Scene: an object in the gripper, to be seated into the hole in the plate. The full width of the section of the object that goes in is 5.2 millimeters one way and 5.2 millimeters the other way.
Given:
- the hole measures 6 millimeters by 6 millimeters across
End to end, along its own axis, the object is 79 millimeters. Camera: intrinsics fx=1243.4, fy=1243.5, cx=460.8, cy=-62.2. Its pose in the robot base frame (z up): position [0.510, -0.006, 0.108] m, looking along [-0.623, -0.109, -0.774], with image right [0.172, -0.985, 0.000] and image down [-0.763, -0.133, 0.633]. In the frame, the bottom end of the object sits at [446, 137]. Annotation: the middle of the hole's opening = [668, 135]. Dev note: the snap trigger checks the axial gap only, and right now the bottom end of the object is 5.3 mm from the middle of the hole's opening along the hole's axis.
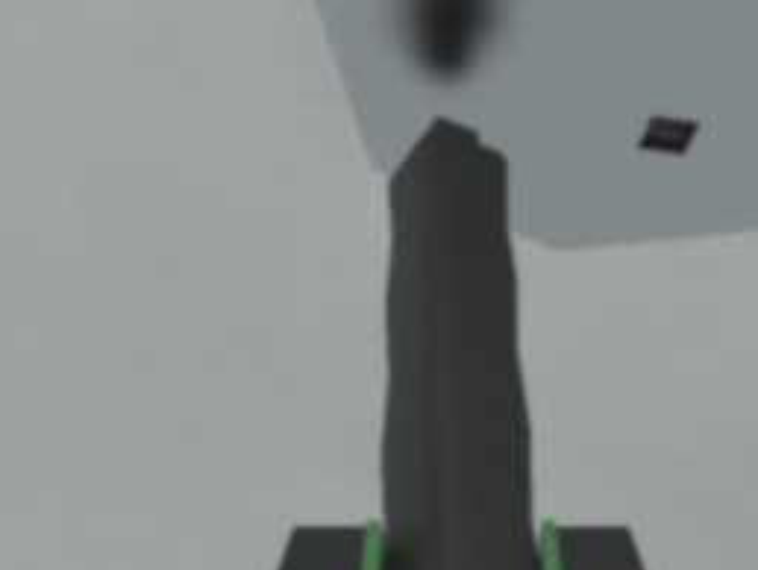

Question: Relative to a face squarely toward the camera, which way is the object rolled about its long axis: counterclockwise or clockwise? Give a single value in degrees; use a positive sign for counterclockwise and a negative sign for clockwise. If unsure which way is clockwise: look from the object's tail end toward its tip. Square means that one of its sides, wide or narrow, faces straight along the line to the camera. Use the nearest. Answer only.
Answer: -31

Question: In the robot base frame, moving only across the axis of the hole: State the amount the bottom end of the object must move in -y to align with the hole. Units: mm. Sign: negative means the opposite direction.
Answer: 26.7

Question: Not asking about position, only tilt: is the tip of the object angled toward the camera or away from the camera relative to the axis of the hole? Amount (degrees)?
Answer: 6 degrees away

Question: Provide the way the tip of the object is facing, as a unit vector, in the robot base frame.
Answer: [-0.11, 0.01, -0.99]

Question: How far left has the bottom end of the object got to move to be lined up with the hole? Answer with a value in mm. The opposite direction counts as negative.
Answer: -25.3

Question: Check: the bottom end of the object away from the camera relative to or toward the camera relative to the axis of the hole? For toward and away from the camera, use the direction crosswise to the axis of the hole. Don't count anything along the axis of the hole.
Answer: Toward

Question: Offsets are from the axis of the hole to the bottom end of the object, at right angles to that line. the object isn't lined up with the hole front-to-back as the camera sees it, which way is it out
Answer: forward, toward the camera

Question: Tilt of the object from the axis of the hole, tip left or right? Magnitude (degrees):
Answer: 2 degrees left

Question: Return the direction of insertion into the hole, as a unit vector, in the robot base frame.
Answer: [0.00, 0.00, -1.00]

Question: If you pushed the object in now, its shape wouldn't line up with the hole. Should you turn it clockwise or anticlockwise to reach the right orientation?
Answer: Turn it anticlockwise.

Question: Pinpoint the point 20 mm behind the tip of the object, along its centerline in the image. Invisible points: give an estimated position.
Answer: [450, 275]

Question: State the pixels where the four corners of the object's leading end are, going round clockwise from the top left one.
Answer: [437, 113], [478, 130], [454, 161], [414, 144]

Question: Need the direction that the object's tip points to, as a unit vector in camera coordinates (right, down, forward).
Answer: [-0.03, -0.54, 0.84]

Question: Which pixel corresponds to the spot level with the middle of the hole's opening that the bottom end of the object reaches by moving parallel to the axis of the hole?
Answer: [446, 102]
